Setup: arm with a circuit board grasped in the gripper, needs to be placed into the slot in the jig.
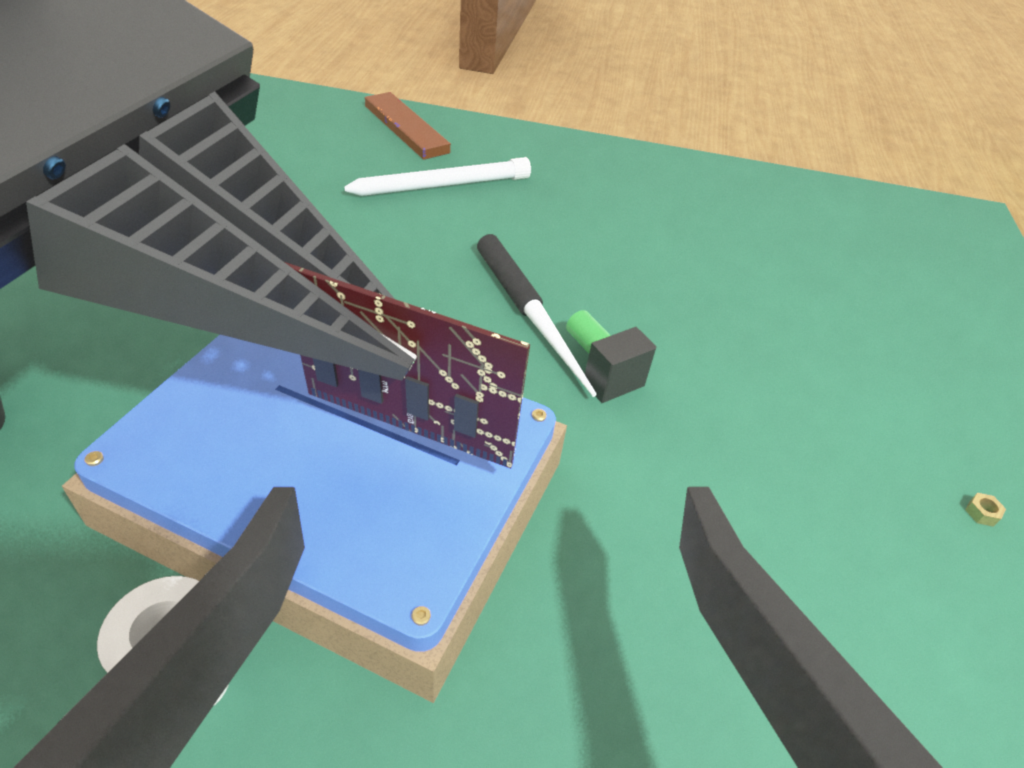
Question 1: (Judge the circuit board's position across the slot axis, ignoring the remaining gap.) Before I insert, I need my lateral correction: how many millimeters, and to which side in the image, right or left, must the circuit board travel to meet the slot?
12.6 mm, left

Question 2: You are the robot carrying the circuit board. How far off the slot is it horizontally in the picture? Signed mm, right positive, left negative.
+12.6 mm

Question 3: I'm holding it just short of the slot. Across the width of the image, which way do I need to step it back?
To the left.

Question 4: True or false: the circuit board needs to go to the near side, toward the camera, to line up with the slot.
False

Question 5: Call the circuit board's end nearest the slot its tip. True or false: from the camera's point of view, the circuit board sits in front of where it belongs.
True

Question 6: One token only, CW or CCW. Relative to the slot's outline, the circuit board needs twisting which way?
CW

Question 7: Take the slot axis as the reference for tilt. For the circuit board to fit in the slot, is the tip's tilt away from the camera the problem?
Yes
